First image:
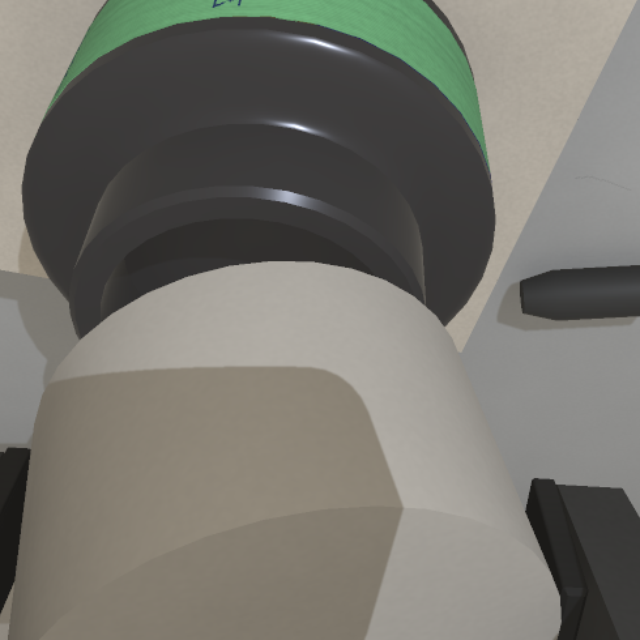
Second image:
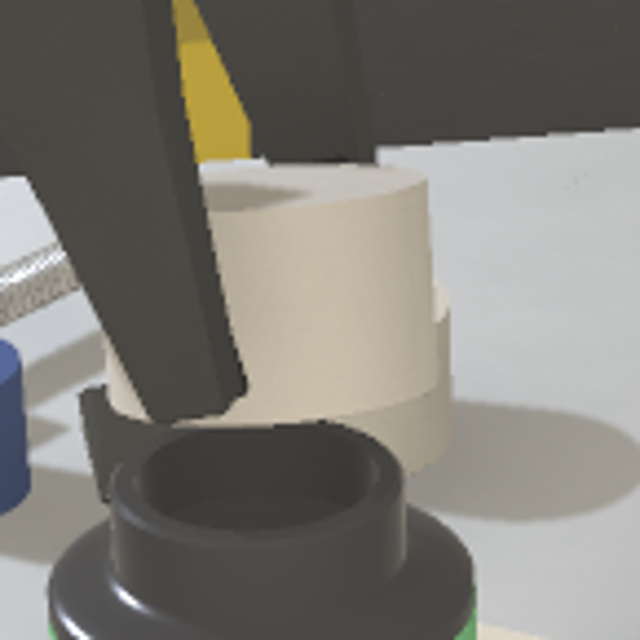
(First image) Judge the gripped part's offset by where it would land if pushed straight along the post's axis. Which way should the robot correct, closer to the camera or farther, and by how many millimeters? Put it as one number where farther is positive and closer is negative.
-2.2 mm

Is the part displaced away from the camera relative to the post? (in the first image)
Yes

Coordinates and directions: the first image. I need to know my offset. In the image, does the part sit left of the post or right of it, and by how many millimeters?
Right of it, 2.8 mm

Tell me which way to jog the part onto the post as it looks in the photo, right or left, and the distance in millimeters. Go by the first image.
Left, 2.8 millimeters

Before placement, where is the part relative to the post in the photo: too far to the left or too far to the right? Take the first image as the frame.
It's too far to the right.

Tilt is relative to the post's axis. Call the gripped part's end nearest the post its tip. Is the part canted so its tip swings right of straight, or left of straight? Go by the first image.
Left

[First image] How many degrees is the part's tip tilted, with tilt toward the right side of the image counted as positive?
-11°

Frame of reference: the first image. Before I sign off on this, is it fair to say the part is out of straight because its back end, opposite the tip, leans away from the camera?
No

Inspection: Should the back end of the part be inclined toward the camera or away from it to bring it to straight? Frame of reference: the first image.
The back end should be inclined 7° away from the camera.
